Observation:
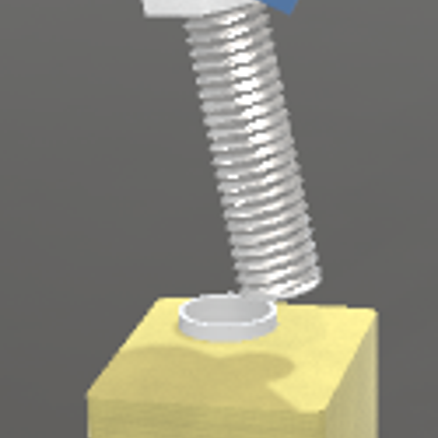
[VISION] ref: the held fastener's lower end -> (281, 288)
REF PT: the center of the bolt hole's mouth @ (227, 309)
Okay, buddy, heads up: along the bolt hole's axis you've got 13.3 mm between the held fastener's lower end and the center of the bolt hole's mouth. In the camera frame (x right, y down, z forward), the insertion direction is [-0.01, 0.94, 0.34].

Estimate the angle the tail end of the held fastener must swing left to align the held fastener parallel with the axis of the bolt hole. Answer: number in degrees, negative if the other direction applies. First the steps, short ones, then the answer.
Tip at (281, 288)
50 mm back along its center line: (239, 82)
If it were straight, that would be at (278, 81)
The difference has a component of 39.0 px left
At about 4.39 px/mm, that's 39.0 / 4.39 = 8.9 mm
Its tail end leans asin(8.9 / 50) = 10° that way, so its tip points right
Answer: -10
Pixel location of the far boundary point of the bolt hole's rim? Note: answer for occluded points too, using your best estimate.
(227, 295)
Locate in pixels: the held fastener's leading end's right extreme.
(319, 280)
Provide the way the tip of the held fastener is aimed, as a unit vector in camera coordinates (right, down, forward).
[0.17, 0.93, 0.31]
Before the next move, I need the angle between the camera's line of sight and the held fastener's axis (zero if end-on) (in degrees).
73°
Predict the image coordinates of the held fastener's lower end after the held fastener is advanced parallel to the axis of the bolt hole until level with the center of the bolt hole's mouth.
(282, 341)
